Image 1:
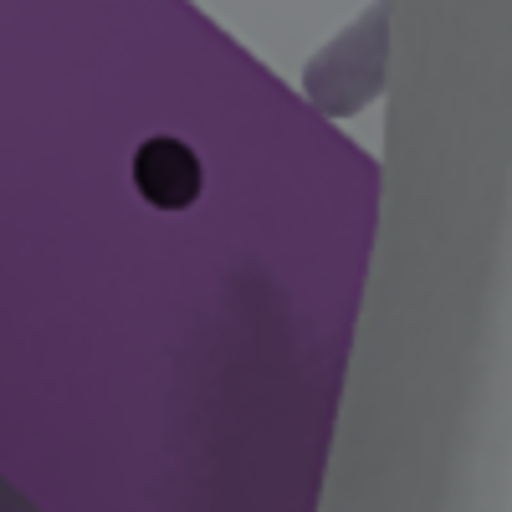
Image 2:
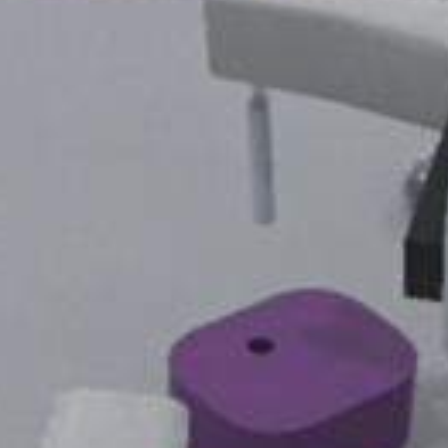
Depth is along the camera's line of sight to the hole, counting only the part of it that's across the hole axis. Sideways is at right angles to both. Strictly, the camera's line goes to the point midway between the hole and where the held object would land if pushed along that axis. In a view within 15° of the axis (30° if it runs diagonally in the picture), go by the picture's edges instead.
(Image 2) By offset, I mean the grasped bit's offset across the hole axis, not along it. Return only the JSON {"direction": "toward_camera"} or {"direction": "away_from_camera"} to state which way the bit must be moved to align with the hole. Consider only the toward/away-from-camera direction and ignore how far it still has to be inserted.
{"direction": "toward_camera"}
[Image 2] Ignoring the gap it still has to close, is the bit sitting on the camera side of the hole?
No
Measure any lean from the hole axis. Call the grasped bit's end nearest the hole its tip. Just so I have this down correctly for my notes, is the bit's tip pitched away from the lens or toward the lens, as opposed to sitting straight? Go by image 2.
Away
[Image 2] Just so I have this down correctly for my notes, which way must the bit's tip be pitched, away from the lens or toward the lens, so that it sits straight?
Toward
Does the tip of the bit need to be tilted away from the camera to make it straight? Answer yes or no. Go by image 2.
no
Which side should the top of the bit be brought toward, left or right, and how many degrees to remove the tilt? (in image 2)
Right, 4°
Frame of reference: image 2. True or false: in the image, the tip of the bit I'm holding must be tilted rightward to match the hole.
False
